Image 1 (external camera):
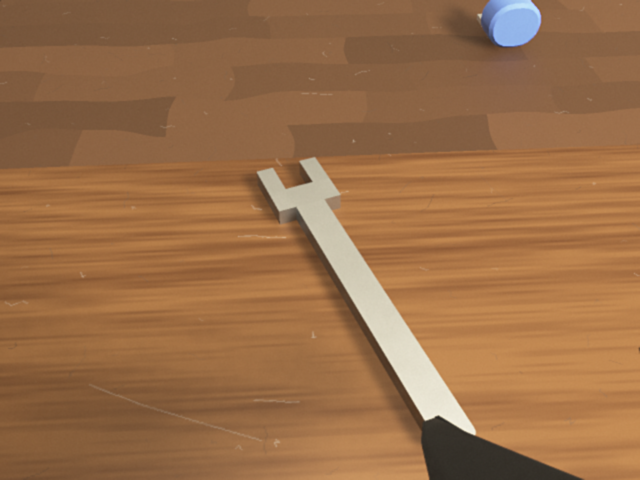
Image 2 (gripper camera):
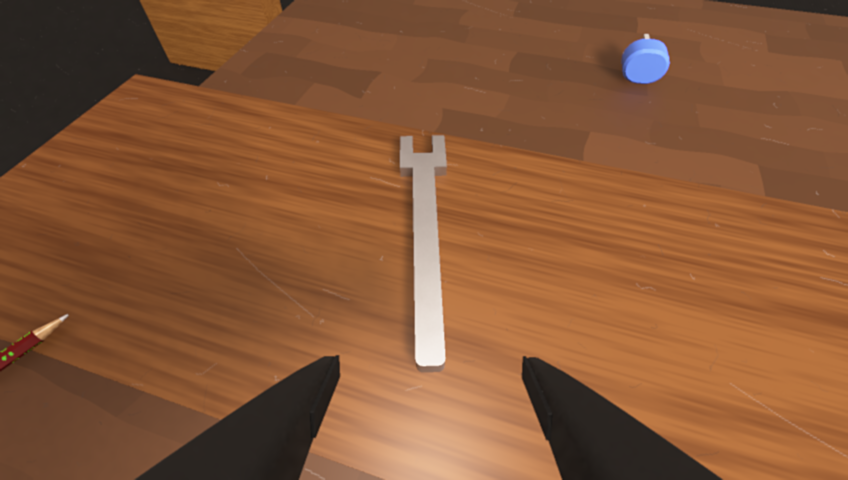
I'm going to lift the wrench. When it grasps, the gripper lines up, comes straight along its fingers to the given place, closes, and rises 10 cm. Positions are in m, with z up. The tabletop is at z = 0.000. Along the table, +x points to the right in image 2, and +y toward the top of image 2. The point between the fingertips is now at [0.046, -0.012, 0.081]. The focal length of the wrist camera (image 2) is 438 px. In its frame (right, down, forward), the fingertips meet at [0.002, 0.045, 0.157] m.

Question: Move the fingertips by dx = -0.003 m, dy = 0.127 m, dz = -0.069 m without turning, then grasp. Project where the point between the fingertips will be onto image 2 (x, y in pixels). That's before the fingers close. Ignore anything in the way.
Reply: [423, 222]

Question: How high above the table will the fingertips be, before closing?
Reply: 0.012 m

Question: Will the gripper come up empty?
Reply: Yes.

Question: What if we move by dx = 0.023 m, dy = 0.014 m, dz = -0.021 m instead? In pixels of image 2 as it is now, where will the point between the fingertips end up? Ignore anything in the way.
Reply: [485, 352]

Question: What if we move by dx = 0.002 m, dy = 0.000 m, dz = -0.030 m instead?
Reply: [435, 394]
